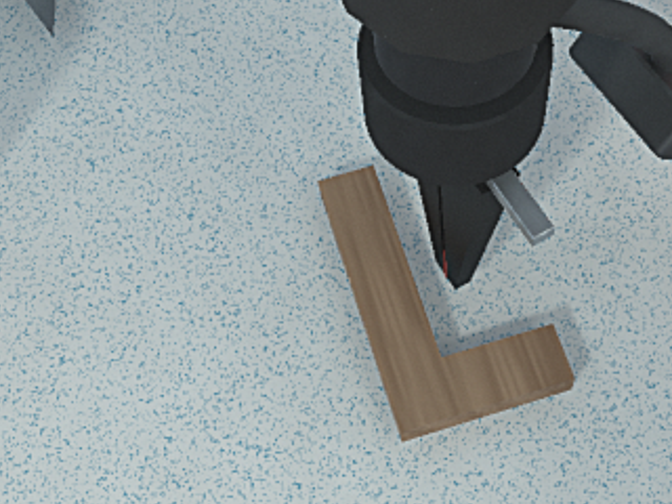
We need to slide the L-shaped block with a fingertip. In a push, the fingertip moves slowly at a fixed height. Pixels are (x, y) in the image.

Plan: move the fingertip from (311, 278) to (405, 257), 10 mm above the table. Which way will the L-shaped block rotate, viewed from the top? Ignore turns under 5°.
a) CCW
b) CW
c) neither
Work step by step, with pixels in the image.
In the image, it goes mostly right.
The center of mass is at (420, 319).
The push's line passes above the center of mass.
Pushing right, above the center of mass, turns it clockwise.
Answer: b
